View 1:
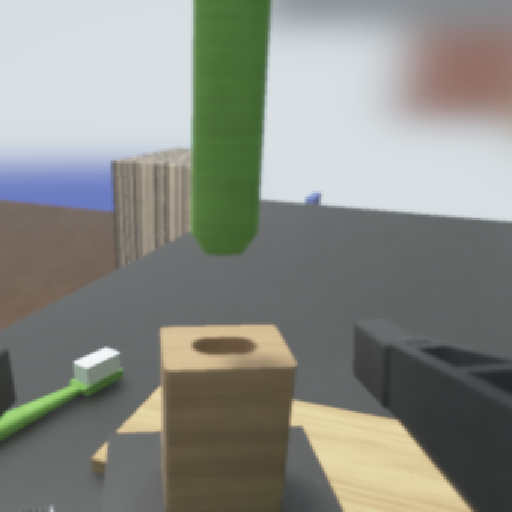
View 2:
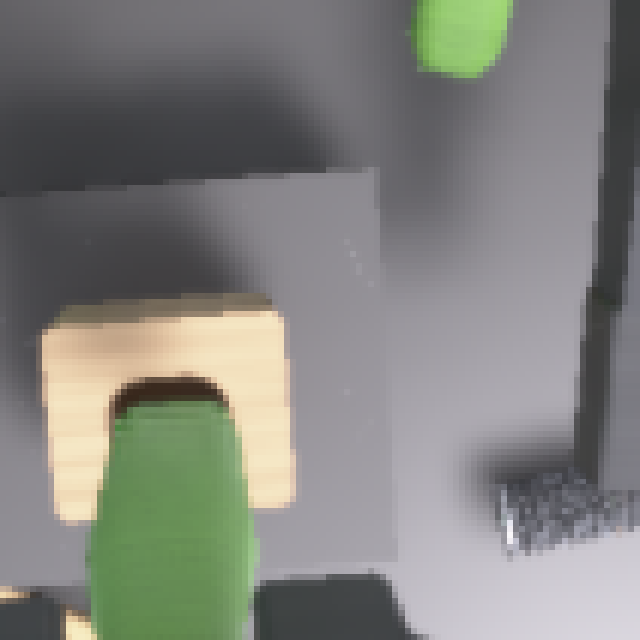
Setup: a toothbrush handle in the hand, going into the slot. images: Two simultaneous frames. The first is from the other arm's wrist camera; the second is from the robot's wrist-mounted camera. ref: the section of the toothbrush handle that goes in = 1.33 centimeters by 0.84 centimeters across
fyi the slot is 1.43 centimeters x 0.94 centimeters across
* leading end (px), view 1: (223, 252)
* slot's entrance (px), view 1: (224, 345)
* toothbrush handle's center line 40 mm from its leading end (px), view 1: (231, 18)
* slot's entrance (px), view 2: (168, 418)
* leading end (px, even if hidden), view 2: (175, 436)
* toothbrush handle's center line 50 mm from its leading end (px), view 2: (171, 533)
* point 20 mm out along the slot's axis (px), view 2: (166, 440)
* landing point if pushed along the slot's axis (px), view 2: (177, 413)
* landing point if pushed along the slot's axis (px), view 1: (220, 346)
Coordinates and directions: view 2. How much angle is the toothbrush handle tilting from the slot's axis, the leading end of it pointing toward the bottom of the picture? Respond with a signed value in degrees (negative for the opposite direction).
-2.0
